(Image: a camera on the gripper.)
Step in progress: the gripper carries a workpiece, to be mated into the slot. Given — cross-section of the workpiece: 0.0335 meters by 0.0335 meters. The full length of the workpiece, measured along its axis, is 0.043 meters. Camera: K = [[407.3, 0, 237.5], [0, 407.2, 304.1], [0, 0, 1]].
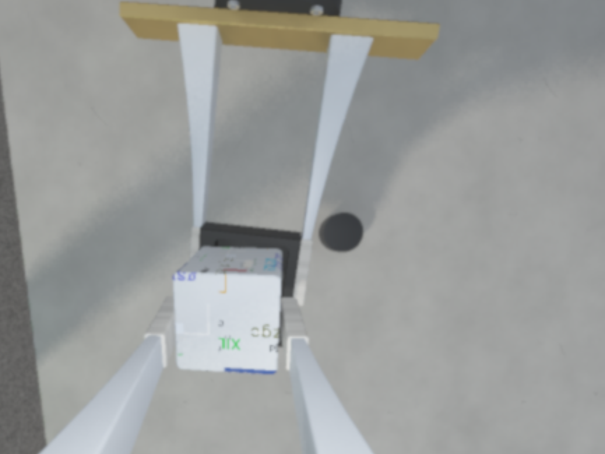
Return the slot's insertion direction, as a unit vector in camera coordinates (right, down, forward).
[0.12, -0.38, 0.92]

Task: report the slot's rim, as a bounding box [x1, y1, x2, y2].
[210, 238, 289, 315]

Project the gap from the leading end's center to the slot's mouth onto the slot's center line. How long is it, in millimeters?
26 mm

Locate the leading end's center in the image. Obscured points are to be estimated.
(240, 287)

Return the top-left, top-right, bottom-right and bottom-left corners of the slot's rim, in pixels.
(214, 238), (289, 246), (280, 315), (210, 306)

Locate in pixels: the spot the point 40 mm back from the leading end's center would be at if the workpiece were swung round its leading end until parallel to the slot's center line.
(226, 328)

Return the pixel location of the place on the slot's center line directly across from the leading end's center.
(242, 297)

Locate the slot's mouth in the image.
(248, 277)

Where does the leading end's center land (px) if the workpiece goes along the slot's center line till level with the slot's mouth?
(246, 268)

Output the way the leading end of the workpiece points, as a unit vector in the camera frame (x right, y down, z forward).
[0.11, -0.32, 0.94]

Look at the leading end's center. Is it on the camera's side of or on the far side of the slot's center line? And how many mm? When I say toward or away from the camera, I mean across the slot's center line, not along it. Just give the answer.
camera's side, 4 mm

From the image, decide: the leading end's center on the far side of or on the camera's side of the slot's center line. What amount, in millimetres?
camera's side, 4 mm

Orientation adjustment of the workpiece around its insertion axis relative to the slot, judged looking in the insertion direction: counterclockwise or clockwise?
clockwise

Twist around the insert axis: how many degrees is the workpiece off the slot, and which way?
4.8°, counterclockwise

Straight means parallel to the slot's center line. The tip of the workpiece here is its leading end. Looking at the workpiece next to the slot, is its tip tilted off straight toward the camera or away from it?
Its tip is tilted off away from the camera.

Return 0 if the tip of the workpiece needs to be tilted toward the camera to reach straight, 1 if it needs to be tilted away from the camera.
0

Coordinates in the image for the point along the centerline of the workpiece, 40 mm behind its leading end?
(227, 322)
